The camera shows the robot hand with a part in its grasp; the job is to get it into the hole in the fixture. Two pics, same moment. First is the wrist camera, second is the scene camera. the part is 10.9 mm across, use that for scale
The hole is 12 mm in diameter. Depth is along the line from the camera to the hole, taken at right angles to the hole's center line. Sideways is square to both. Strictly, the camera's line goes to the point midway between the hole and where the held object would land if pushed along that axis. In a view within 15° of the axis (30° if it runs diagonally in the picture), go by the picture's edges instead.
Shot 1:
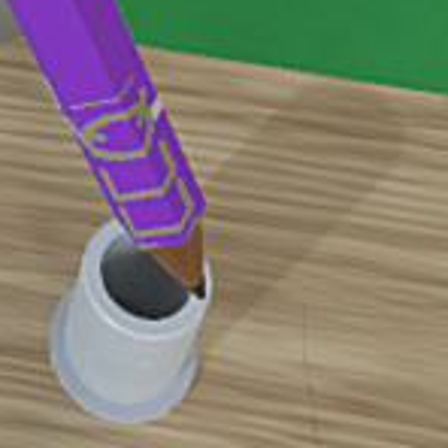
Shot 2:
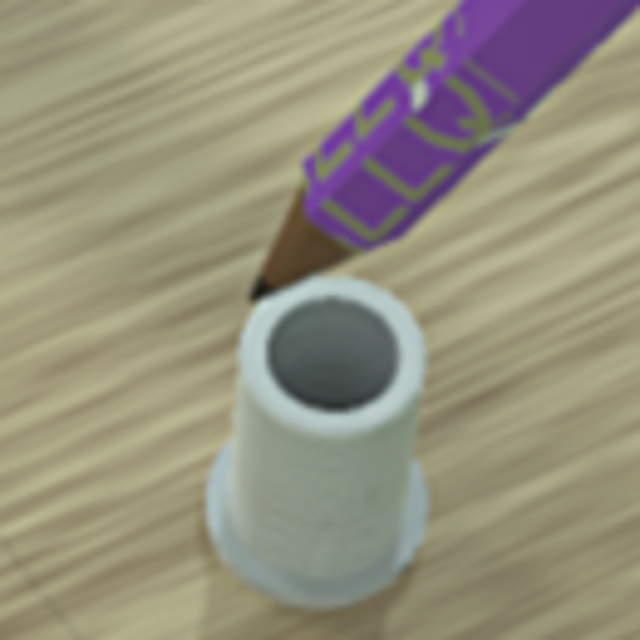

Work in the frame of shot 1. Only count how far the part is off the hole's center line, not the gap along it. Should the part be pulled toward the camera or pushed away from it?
pushed

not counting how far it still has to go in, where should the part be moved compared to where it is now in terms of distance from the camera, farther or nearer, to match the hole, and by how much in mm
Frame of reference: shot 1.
farther, 3 mm

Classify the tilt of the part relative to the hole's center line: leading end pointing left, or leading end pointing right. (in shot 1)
Right

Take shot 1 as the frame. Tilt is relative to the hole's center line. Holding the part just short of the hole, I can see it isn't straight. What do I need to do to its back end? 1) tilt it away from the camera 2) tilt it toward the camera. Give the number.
2

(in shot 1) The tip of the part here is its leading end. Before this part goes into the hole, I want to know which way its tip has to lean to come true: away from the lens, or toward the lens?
Away from the lens

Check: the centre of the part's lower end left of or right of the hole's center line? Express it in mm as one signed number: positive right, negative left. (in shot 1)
7

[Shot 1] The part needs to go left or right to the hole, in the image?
Left
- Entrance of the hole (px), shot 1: (147, 273)
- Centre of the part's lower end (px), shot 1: (201, 295)
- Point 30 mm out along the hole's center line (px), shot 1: (180, 174)
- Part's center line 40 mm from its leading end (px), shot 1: (100, 84)
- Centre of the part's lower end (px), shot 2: (253, 298)
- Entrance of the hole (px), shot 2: (333, 354)
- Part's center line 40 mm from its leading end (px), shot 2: (493, 59)
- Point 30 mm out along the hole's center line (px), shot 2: (353, 170)
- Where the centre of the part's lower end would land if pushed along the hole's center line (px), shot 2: (249, 341)
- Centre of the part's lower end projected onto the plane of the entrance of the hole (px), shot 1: (192, 316)

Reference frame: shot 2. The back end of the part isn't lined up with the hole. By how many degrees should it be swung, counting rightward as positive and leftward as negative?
-26°

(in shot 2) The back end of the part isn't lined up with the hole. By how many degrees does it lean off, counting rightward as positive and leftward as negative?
+26°
